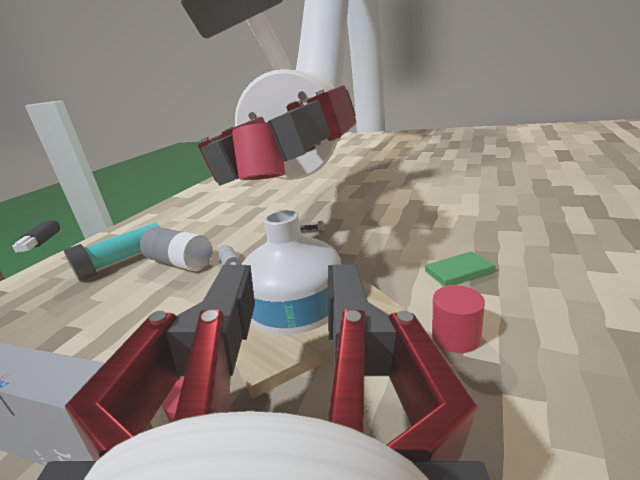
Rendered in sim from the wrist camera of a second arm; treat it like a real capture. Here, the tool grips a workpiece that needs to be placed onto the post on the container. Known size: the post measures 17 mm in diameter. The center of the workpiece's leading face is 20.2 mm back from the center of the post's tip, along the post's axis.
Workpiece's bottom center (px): (262,177)
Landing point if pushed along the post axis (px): (270,216)
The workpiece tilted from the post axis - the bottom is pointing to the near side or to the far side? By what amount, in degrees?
Near side, 21 deg
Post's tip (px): (280,216)
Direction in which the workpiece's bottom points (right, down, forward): [0.13, 0.99, 0.09]
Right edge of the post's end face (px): (297,213)
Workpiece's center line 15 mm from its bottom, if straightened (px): (256,145)
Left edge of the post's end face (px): (263,219)
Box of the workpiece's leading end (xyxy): [239, 173, 285, 180]
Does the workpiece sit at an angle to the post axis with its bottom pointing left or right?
Left
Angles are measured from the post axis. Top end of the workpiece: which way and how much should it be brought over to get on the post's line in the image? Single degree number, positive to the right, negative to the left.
-3°
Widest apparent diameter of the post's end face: 35 px
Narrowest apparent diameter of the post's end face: 13 px
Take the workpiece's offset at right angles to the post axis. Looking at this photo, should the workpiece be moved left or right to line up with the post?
It should be moved right.
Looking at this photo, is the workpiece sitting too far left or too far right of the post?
It's sitting too far left.
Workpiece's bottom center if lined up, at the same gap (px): (273,176)
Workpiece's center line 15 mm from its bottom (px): (258,144)
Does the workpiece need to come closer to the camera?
Yes.
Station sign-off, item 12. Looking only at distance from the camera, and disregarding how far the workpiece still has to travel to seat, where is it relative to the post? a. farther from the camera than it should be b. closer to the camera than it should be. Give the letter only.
a
